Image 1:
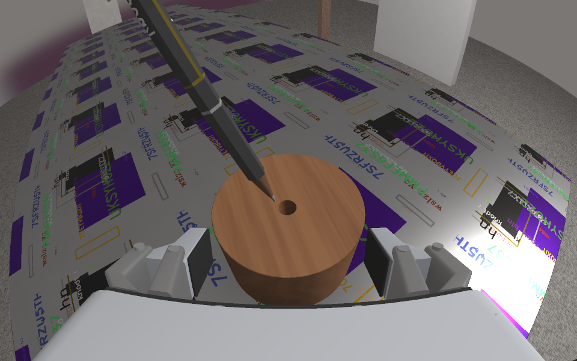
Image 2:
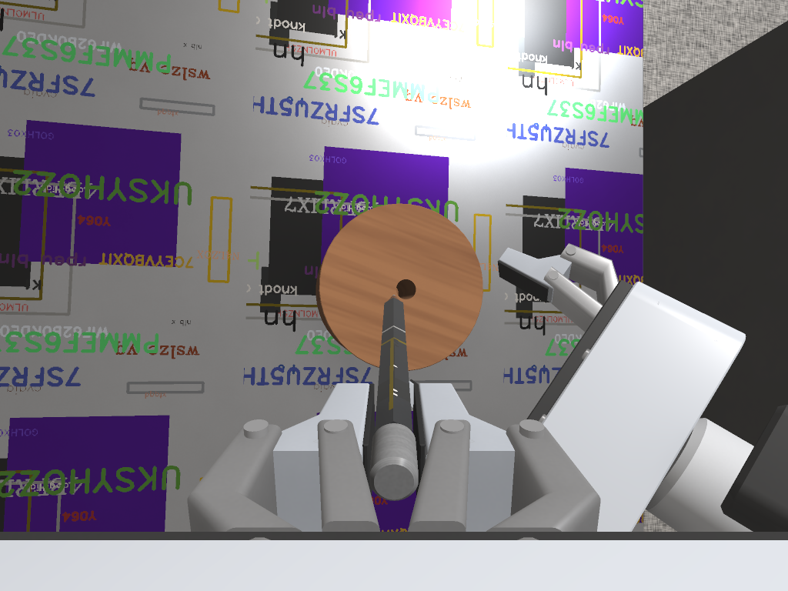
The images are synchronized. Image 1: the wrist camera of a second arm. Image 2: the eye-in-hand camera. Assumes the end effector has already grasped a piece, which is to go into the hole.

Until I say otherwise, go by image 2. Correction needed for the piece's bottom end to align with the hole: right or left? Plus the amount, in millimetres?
Right, 6.5 mm

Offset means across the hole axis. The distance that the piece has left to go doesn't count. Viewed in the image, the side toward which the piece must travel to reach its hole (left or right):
Right

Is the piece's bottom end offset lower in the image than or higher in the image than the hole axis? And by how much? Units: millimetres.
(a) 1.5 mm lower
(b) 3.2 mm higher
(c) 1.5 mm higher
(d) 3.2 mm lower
d

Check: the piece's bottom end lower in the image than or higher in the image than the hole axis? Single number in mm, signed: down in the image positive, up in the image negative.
3.2

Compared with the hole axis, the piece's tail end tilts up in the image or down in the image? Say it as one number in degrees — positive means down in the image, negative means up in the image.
16

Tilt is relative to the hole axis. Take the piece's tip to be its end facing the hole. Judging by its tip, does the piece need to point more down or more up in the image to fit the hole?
down

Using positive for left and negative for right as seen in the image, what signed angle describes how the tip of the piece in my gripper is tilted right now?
-11°
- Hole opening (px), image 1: [287, 207]
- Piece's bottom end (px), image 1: [275, 201]
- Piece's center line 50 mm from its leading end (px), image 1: [229, 133]
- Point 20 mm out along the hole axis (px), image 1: [286, 182]
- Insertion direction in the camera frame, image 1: [0.02, 0.69, 0.73]
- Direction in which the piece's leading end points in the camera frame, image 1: [0.35, 0.62, 0.70]
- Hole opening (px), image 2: [406, 289]
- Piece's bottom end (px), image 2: [393, 295]
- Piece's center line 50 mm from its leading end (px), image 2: [393, 326]
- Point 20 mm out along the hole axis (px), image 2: [415, 287]
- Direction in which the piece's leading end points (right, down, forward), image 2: [0.00, -0.24, 0.97]
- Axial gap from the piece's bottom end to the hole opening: 1.6 mm
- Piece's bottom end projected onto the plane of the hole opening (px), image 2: [393, 295]
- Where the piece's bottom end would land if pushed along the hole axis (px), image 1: [275, 203]

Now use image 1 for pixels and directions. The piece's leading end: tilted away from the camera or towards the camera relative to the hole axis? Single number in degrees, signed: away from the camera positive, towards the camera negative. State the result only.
0
